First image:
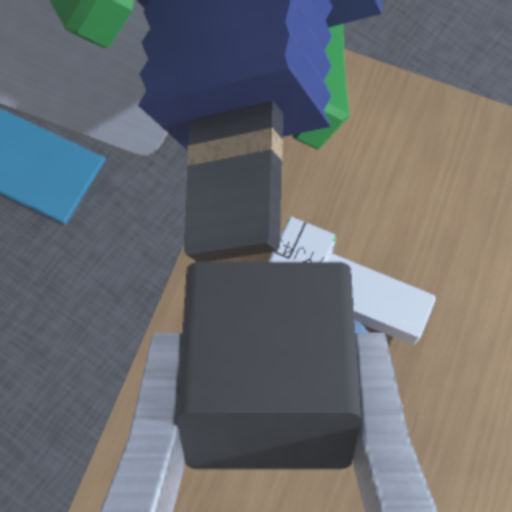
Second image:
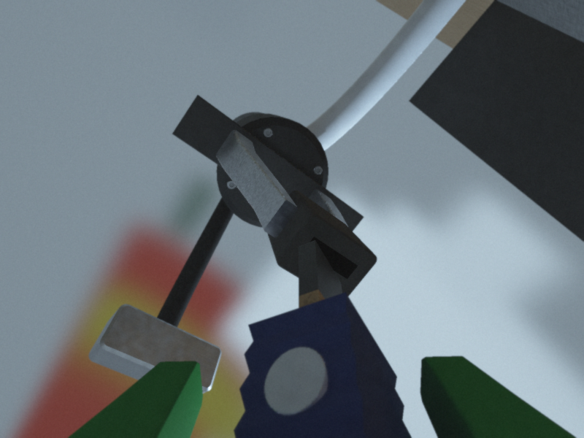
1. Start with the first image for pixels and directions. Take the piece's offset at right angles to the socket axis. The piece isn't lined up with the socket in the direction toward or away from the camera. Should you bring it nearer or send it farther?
Farther
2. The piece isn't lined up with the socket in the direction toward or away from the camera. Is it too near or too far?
Too near
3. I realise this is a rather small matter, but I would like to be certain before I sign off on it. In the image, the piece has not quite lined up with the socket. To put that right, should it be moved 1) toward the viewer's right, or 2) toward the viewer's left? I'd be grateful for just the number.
1
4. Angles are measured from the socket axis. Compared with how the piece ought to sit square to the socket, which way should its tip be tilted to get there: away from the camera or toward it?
Toward it
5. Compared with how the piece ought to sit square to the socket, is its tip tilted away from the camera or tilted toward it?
Away from the camera
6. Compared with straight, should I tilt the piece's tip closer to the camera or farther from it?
Closer to the camera.
